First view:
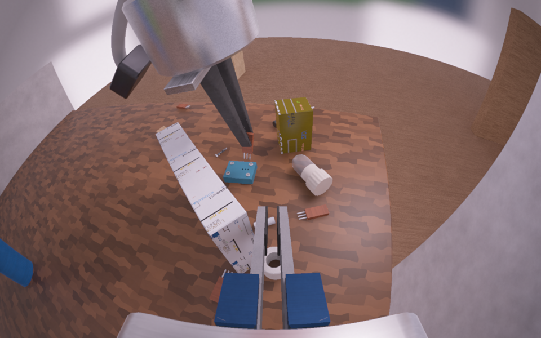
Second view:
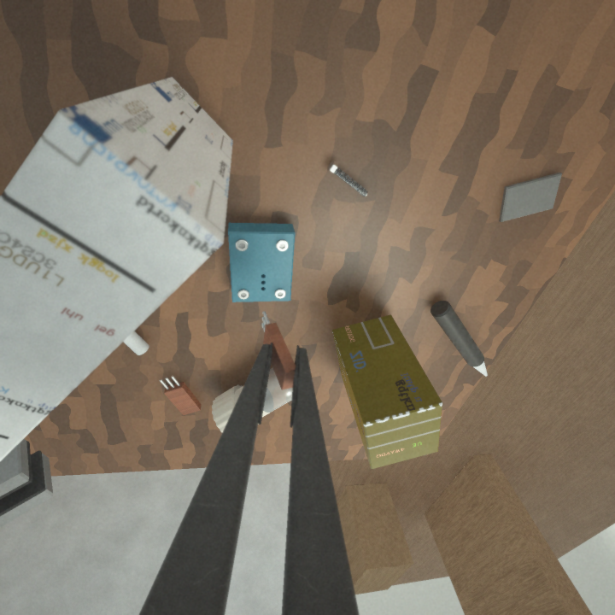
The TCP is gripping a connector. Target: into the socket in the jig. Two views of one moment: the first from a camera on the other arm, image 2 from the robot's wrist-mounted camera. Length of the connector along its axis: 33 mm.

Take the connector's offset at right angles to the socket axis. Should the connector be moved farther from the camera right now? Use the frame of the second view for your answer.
No
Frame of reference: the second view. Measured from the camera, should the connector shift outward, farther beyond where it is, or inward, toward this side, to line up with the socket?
Inward
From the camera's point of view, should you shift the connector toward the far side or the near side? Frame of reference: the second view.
The near side
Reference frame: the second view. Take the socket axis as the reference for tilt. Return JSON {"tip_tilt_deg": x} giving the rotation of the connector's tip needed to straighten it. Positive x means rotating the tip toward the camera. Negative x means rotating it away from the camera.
{"tip_tilt_deg": -9}
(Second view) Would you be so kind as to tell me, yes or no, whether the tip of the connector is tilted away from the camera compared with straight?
No
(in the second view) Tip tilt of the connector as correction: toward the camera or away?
As correction, the tip should be tilted 9° away from the camera.
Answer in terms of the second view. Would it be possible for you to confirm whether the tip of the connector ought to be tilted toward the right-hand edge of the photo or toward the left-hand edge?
It ought to be tilted toward the right-hand edge.
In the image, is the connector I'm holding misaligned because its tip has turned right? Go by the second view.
No
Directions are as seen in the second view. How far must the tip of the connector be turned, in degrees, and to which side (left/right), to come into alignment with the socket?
13 degrees, right
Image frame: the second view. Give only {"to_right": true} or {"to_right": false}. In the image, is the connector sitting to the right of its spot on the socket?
{"to_right": false}
